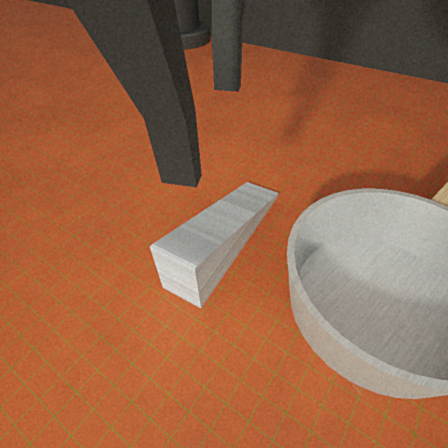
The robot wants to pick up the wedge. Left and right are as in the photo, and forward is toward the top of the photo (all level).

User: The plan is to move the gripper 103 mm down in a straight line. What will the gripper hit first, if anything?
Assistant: The wedge
